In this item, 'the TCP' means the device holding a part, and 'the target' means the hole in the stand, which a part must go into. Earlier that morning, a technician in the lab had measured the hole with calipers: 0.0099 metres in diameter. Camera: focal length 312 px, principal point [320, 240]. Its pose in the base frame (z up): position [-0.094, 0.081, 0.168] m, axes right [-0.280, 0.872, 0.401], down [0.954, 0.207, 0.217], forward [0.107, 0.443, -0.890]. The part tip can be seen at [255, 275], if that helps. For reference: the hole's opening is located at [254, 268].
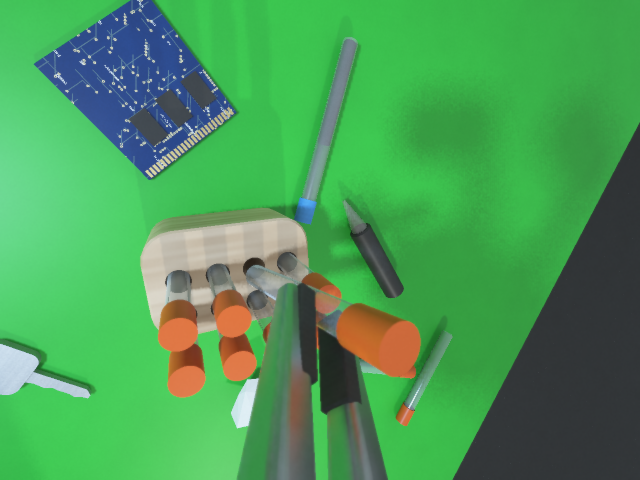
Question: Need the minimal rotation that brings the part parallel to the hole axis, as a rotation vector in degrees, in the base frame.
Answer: [4, 10, 0]
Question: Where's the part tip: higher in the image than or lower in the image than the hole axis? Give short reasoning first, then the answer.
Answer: Tip at [255, 275], hole at [254, 268]
Gap along the axis ≈ 13.7 mm
Pushed straight in, it lands at [248, 265]
Its miss has a component of 3.6 px toward the top of the picture
Scale that way ≈ 2.18 px/mm
Offset = 3.6 / 2.18 = 1.7 mm
=> Higher
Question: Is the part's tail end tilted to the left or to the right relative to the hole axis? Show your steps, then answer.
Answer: Tip at [255, 275]
50 mm back along its center line: [318, 307]
If it were straight, that would be at [298, 337]
The difference has a component of 22.6 px to the right
At about 3.71 px/mm, that's 22.6 / 3.71 = 6.1 mm
Its tail end leans asin(6.1 / 50) = 7° that way, so its tip points to the left
=> Right
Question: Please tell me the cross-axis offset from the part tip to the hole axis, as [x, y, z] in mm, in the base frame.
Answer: [0.9, 2.7, 0.0]
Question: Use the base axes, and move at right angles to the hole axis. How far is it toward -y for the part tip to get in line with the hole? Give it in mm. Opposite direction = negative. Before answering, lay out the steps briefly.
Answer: Move to the right ≈ 2.4 mm, along [-0.31, 0.95, 0.00]
Move toward the bottom of the picture ≈ 1.7 mm, along [0.95, 0.31, 0.00]
y: 2.4 × 0.95 + 1.7 × 0.31 = 2.8 mm
=> -2.8
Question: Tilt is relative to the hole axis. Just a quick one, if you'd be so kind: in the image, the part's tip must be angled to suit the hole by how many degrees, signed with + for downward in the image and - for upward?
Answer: -8°
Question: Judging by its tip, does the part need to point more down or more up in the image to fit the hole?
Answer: up
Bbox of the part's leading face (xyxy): [246, 265, 264, 284]
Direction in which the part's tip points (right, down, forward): [-0.51, -0.07, 0.86]
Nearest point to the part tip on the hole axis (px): [261, 278]
